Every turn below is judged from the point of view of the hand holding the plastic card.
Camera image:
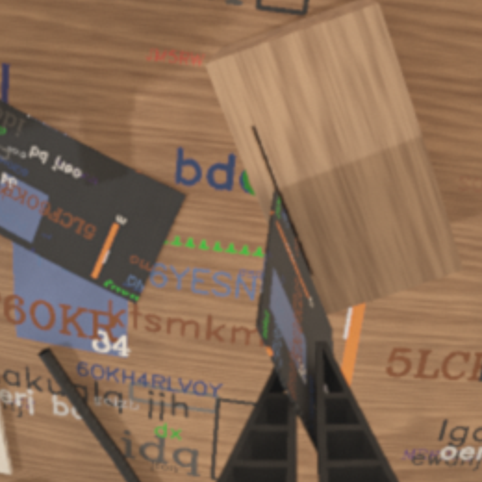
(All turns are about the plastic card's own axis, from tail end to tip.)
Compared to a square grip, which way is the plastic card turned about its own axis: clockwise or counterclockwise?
Counterclockwise
